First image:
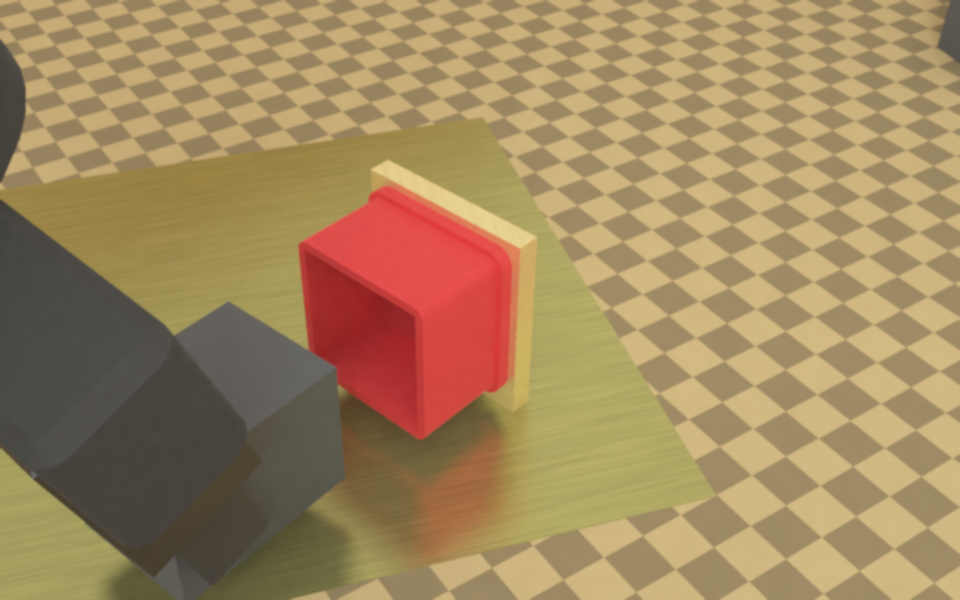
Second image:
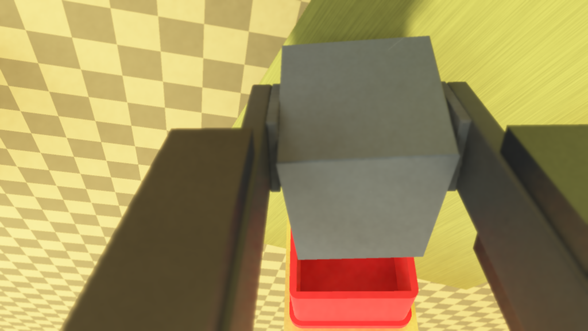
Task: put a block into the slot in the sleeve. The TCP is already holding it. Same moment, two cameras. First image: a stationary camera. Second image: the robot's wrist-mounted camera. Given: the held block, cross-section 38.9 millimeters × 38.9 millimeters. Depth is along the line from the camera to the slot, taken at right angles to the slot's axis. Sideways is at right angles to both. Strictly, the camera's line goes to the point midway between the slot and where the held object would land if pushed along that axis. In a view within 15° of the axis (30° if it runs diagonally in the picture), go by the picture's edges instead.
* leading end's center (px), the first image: (288, 389)
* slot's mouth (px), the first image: (361, 341)
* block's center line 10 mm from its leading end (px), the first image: (259, 410)
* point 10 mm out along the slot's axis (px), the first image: (334, 359)
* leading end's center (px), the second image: (355, 204)
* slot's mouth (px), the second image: (350, 238)
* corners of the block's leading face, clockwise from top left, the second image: (299, 160), (406, 155), (423, 257), (298, 260)
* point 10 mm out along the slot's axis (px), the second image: (351, 227)
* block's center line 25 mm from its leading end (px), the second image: (357, 162)
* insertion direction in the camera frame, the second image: [0.06, 0.57, 0.82]
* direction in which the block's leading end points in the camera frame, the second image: [0.10, 0.57, 0.82]
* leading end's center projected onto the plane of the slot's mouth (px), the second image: (352, 237)
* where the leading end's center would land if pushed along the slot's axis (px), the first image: (359, 341)
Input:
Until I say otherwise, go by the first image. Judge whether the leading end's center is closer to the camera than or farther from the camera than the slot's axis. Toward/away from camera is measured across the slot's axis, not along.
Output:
farther
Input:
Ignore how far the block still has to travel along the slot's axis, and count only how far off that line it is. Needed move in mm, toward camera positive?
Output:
1 mm
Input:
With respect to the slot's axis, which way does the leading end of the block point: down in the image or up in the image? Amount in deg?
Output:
1° up
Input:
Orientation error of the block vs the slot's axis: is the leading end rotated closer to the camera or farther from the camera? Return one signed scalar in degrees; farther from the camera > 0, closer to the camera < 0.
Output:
1
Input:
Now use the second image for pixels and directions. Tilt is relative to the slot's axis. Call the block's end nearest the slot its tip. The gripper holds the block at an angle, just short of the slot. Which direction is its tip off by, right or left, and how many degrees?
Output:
Right, 2 degrees
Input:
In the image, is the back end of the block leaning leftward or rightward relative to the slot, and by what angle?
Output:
Leftward, 2°
